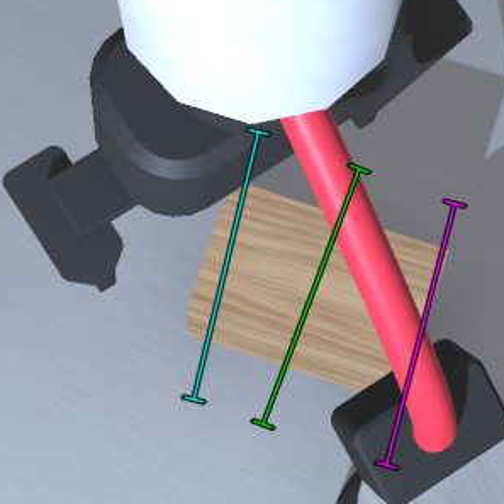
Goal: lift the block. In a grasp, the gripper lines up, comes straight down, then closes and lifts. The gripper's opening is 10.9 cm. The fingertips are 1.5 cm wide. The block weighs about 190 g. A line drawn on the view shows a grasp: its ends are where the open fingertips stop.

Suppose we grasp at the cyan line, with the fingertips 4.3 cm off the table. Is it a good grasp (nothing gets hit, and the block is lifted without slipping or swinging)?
Yes.
